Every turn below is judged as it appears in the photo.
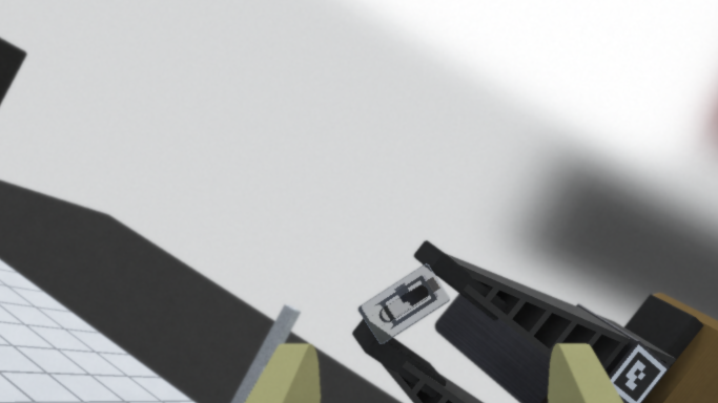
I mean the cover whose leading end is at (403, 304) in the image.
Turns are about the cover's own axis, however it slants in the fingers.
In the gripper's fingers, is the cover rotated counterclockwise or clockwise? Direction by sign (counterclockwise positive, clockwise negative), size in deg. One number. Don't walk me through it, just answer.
-19

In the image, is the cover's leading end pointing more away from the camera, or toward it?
Toward
